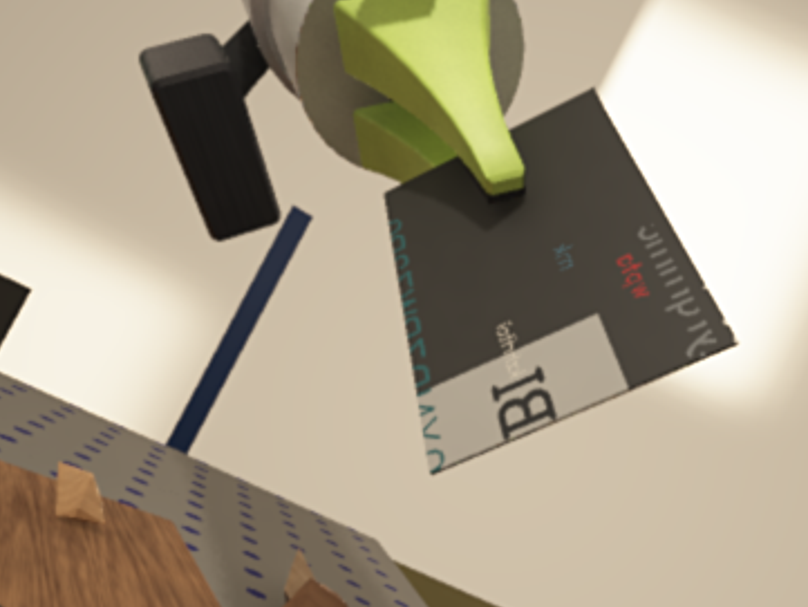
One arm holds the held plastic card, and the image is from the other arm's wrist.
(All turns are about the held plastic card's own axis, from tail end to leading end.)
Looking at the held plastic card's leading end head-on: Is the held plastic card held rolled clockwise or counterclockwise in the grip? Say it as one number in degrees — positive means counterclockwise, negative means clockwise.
+21

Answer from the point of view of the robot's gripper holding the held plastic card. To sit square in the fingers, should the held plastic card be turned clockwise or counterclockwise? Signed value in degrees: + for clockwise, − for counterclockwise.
-21

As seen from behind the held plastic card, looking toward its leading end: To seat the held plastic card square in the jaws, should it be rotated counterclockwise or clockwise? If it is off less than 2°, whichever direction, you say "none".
counterclockwise

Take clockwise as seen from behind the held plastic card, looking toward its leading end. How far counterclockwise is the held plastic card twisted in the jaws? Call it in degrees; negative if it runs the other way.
-21

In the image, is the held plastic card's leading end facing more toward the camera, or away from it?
toward
